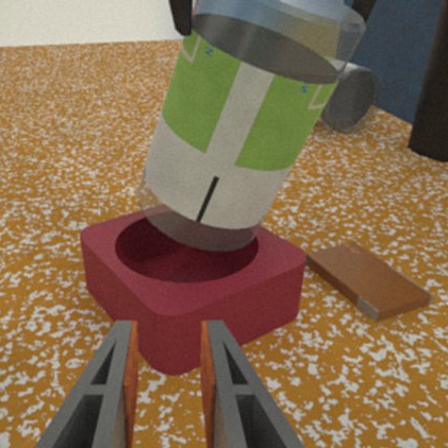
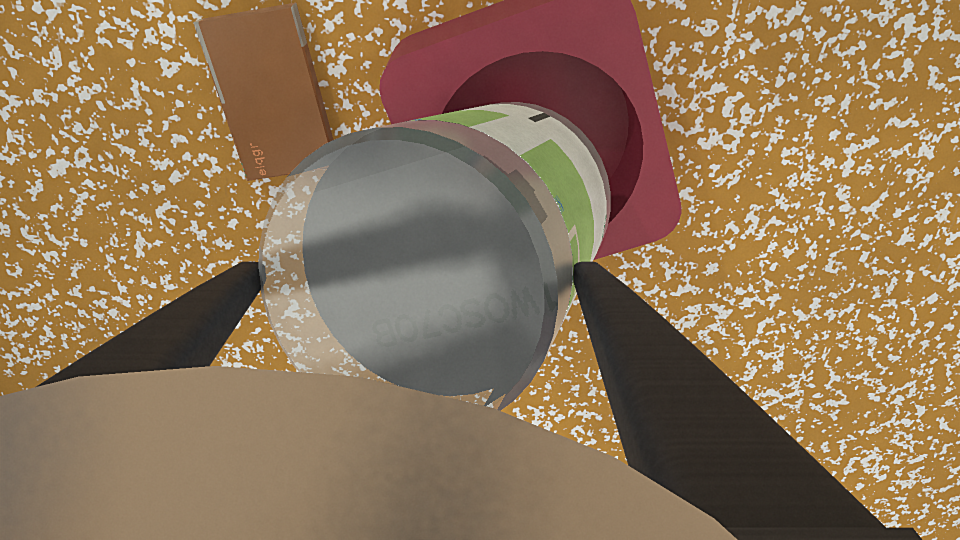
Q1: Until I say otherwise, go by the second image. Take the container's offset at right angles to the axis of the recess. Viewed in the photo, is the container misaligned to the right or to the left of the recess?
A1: Left
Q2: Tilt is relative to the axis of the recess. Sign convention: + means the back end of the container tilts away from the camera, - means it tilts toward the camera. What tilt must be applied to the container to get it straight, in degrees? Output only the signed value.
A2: +16
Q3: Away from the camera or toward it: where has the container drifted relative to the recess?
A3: Away from it
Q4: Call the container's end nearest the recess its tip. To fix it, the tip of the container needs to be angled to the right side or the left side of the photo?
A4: It needs to be angled to the left side.
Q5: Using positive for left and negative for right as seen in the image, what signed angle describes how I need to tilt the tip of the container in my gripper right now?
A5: 13°
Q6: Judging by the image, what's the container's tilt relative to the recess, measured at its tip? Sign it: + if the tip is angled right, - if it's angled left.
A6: 13°
